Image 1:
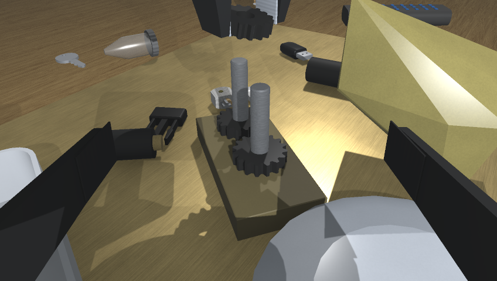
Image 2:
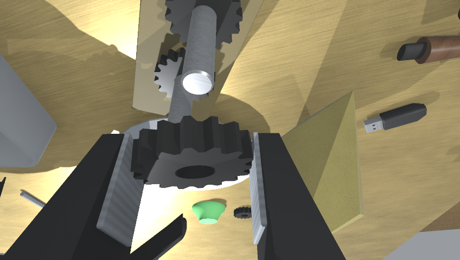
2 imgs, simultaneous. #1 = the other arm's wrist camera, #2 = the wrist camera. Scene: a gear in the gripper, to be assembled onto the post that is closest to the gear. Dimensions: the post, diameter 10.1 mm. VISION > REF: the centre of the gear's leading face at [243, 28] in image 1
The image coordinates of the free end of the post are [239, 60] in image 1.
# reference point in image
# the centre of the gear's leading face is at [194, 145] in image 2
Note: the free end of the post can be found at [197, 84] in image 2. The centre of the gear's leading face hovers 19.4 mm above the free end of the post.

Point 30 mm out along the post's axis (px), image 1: [237, 7]
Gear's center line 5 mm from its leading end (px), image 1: [244, 19]
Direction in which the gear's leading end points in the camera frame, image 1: [-0.15, 0.78, 0.61]
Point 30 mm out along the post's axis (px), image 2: [188, 173]
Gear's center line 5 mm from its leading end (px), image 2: [195, 162]
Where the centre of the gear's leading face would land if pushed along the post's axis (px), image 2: [199, 94]
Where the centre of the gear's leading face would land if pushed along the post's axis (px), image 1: [243, 62]
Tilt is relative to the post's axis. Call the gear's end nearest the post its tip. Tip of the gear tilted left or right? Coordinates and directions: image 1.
Left
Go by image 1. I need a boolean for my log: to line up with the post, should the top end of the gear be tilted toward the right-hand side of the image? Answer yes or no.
no
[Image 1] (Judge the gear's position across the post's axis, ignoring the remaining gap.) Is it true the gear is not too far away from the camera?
Yes
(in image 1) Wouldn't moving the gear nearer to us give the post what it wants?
No
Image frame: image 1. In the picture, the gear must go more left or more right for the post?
More left
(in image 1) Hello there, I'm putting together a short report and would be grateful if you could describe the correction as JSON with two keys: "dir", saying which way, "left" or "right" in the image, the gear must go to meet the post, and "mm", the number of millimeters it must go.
{"dir": "left", "mm": 2.8}
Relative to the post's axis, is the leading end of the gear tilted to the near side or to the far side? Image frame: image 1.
Far side
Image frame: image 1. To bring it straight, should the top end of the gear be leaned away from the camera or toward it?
Lean it 4 degrees away from the camera.
